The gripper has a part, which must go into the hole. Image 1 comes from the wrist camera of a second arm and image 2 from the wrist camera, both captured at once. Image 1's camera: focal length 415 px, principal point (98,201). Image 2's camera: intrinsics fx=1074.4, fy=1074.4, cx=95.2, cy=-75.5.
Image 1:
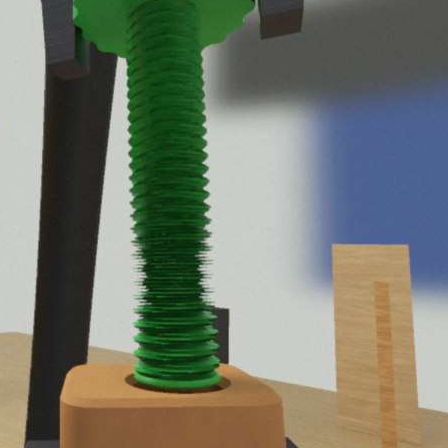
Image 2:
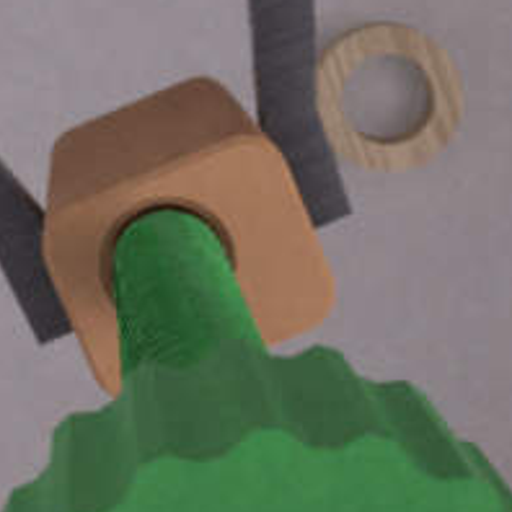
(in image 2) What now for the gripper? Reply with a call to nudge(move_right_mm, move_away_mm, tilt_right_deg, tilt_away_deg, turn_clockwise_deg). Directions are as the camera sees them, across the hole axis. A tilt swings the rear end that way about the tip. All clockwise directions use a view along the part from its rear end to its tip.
nudge(0.0, -0.1, 0, 0, 0)
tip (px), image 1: (176,378)
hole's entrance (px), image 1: (176,380)
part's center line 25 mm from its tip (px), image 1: (172,267)
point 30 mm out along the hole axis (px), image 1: (171,247)
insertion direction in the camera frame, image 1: [0.01, 0.98, -0.19]
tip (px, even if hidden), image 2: (167,265)
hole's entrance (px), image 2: (167,264)
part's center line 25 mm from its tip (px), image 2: (182,320)
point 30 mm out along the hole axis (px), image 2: (185,333)
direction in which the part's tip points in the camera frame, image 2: [-0.02, -0.01, 1.00]
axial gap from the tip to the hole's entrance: 0 mm
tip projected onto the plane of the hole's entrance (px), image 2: (167,265)
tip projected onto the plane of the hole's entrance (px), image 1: (176,379)
